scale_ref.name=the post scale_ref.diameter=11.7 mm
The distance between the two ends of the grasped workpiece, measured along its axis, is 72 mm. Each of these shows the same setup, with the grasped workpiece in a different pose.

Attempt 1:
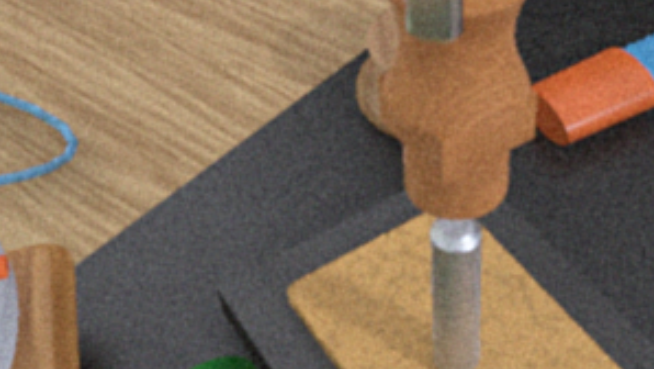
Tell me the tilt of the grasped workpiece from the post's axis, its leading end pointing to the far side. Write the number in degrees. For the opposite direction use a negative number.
0.0

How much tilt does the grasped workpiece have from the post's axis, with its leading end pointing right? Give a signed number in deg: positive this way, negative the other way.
0.0

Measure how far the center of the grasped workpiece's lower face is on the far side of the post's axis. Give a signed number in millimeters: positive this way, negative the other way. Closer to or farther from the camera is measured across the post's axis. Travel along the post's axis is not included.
0.0
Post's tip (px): (456, 226)
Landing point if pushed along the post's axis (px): (456, 226)
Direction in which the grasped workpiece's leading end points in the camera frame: [0.05, 0.75, 0.66]
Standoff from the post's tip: 14.2 mm

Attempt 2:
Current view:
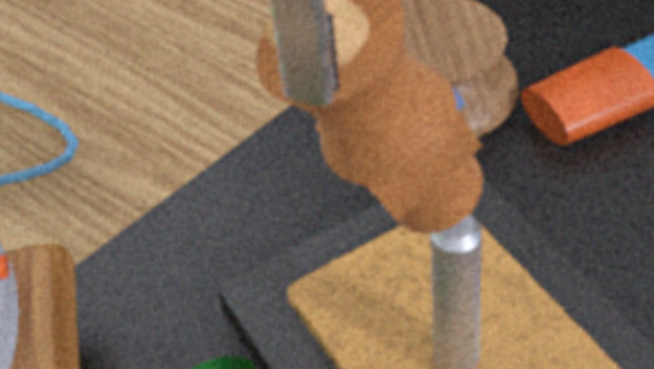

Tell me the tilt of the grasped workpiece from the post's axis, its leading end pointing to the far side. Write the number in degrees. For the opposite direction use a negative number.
12.5

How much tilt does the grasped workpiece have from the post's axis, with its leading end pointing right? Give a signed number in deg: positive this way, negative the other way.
19.0

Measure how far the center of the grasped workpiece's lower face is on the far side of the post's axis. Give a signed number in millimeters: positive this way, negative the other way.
1.1
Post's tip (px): (456, 226)
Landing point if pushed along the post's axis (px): (435, 222)
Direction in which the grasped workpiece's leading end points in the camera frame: [0.38, 0.55, 0.74]
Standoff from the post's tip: 11.0 mm

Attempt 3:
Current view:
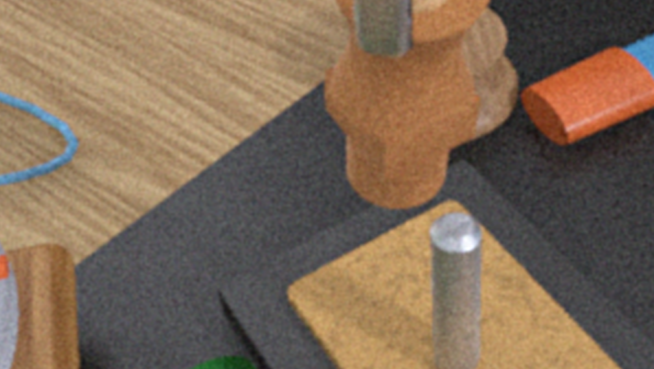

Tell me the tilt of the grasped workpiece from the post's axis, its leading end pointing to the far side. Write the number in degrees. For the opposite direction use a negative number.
7.6

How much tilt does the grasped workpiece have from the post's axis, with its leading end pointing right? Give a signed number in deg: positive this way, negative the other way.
-4.8

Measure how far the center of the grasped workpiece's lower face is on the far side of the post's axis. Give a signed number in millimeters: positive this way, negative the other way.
6.0
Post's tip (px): (456, 226)
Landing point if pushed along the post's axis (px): (397, 207)
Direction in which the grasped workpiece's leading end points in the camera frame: [-0.04, 0.66, 0.75]
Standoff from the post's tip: 12.9 mm

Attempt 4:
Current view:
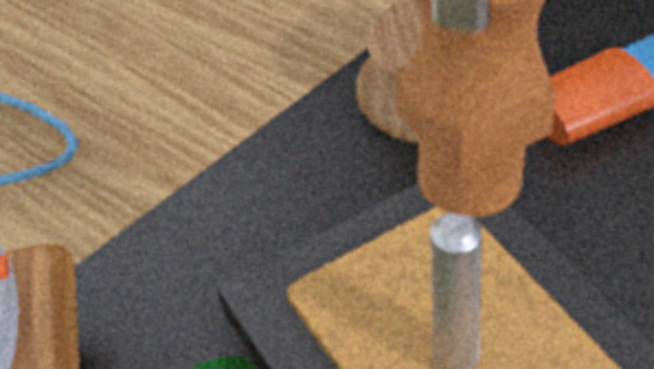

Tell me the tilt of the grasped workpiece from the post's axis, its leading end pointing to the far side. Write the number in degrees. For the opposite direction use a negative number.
-1.7

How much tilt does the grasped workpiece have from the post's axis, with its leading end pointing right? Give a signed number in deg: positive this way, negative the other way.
-1.8

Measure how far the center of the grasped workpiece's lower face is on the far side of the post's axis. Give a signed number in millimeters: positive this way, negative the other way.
-0.5
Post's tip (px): (456, 226)
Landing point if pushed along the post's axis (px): (468, 228)
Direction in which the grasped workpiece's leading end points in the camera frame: [0.01, 0.77, 0.64]
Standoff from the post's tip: 15.7 mm

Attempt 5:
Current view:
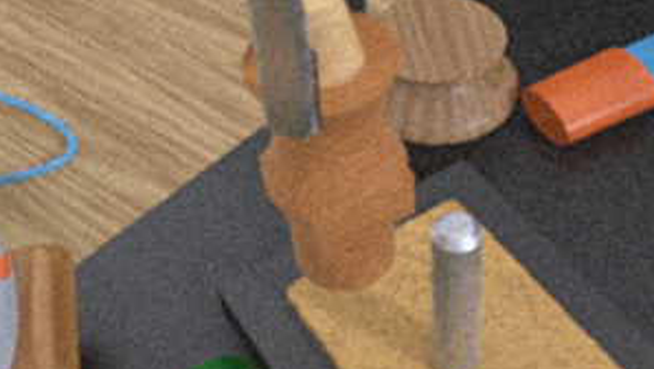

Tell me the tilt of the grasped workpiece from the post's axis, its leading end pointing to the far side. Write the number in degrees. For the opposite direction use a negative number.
2.1

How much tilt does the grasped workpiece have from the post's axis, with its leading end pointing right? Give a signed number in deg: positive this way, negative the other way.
0.7

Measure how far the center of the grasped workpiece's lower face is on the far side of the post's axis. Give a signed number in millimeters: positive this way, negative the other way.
-7.2
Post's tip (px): (456, 226)
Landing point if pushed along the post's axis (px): (346, 256)
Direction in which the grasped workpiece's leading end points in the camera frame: [0.06, 0.73, 0.69]
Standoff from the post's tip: 2.0 mm
